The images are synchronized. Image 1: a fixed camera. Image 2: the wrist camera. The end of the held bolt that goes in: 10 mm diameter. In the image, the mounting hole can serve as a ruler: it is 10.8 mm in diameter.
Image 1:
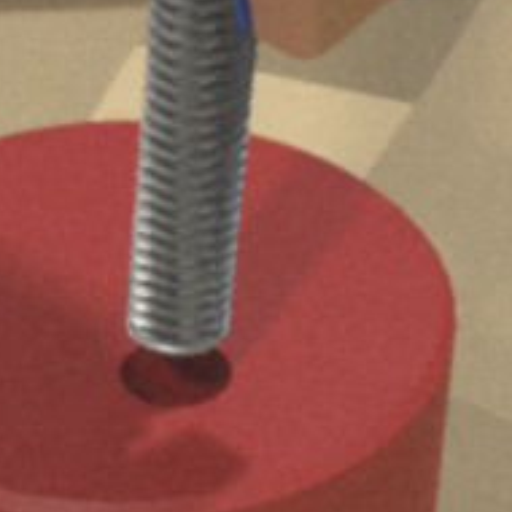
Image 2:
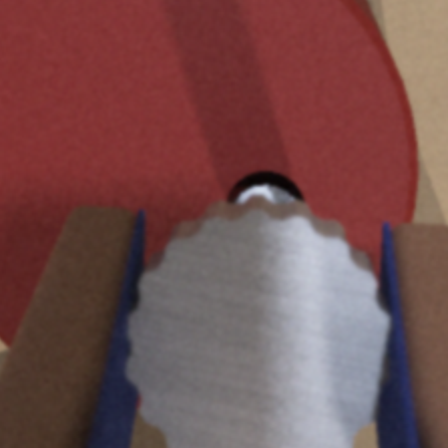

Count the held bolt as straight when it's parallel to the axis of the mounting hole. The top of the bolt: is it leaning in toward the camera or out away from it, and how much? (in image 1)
Out away from the camera, 4 degrees
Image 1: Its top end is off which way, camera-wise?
Away from the camera.
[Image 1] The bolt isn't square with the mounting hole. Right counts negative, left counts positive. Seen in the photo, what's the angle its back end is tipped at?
-4°
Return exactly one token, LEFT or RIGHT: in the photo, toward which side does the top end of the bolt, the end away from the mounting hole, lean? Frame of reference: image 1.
RIGHT
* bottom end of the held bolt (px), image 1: (176, 328)
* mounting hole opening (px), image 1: (176, 372)
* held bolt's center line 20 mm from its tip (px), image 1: (193, 139)
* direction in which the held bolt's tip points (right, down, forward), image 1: [-0.03, 0.77, 0.64]
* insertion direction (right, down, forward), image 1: [0.05, 0.72, 0.70]
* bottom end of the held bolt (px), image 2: (265, 223)
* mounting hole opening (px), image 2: (265, 211)
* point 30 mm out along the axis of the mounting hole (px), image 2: (262, 289)
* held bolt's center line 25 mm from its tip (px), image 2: (263, 267)
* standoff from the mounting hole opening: 5.3 mm
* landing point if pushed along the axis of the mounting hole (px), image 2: (266, 211)
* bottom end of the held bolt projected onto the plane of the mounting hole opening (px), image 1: (176, 372)
